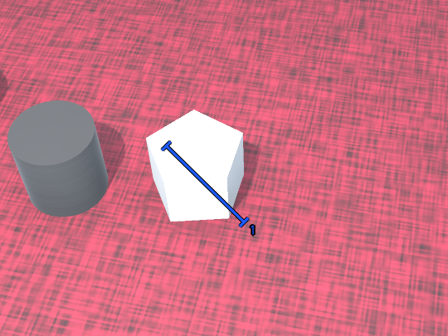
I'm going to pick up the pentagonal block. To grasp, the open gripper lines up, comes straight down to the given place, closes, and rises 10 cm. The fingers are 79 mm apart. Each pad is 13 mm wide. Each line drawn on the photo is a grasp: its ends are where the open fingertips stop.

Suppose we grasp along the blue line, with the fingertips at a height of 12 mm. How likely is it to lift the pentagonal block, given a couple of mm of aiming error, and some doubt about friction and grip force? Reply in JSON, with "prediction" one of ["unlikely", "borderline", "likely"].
{"prediction": "likely"}
